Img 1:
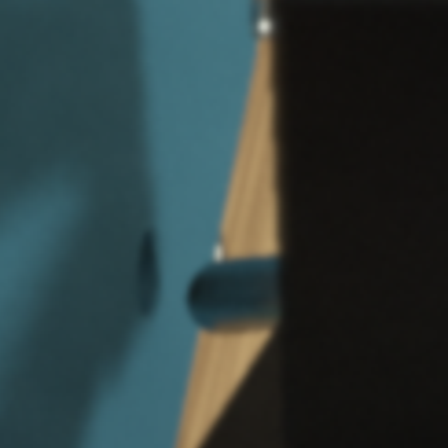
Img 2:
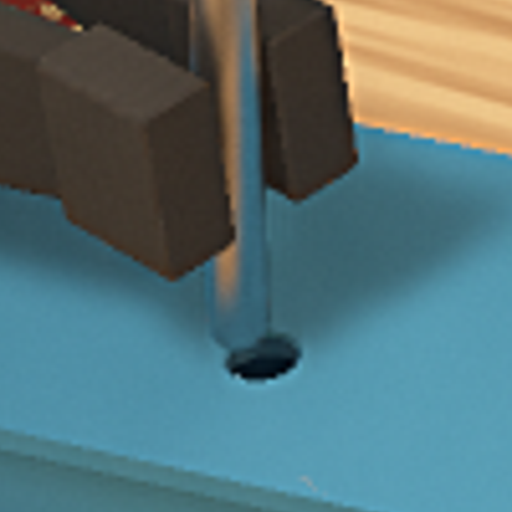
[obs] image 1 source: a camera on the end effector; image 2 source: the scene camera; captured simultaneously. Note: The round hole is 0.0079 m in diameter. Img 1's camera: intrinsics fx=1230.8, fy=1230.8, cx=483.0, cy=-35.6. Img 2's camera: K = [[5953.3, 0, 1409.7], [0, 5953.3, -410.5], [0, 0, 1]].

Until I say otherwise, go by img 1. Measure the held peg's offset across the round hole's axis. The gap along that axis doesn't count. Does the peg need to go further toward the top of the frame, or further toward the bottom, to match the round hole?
Further toward the top
